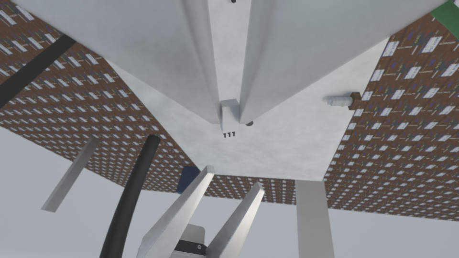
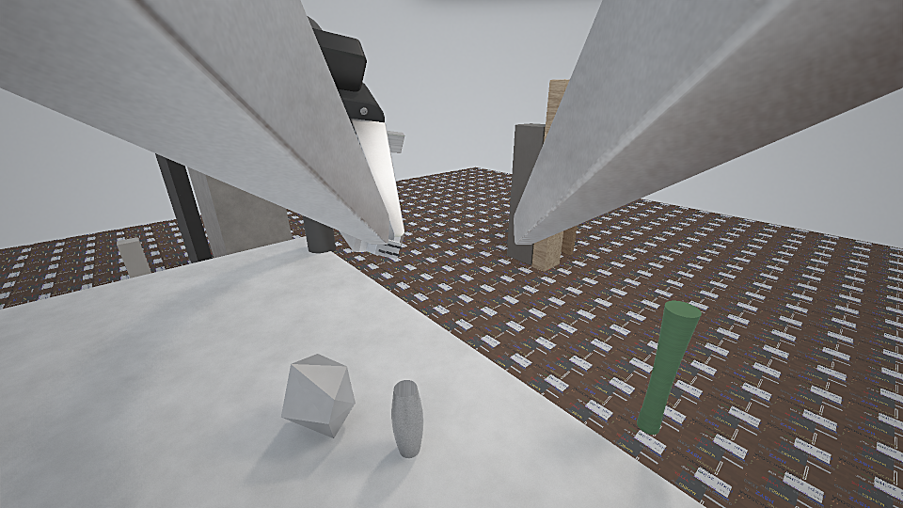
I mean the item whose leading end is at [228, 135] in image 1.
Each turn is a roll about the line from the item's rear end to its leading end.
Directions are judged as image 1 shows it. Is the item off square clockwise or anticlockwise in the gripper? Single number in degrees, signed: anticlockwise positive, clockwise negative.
15
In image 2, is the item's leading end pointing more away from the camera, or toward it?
Toward
